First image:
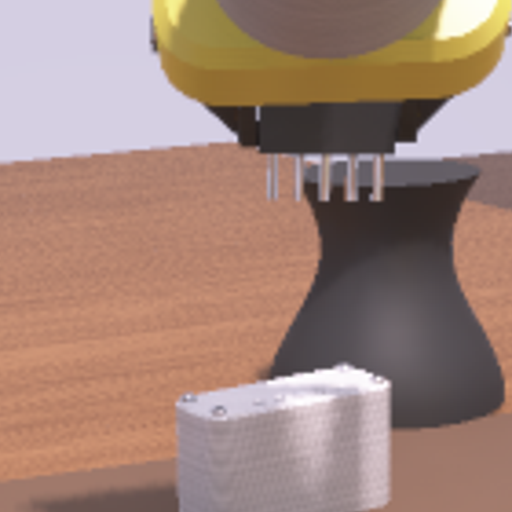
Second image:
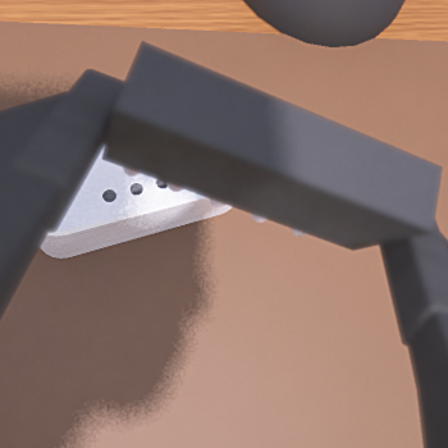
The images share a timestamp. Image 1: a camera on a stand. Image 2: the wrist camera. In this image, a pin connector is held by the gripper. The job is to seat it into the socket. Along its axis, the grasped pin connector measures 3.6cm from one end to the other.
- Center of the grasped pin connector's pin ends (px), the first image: (324, 199)
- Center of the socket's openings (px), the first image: (299, 394)
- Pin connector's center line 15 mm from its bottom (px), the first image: (326, 151)
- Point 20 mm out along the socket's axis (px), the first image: (299, 336)
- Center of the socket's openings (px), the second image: (162, 182)
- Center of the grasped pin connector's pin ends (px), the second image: (218, 198)
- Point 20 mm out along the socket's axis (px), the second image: (172, 161)
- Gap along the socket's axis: 68 mm
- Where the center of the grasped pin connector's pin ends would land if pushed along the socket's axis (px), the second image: (165, 257)
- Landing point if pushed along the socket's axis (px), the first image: (324, 412)
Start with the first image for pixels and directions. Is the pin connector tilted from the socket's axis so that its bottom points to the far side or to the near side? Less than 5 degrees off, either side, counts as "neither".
neither
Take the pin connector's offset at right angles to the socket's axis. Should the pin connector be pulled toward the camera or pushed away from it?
pushed
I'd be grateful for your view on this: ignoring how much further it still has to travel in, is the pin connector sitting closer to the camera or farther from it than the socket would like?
closer
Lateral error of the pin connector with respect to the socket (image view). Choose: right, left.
Right
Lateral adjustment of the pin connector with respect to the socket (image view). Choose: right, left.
Left
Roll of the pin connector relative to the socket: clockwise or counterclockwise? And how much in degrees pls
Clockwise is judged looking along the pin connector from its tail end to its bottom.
35 degrees clockwise
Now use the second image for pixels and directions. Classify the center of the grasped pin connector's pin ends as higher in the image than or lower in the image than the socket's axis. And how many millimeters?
22 mm lower
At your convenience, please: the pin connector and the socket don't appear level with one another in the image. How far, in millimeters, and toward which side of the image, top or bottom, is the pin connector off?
Toward the bottom, 22 mm
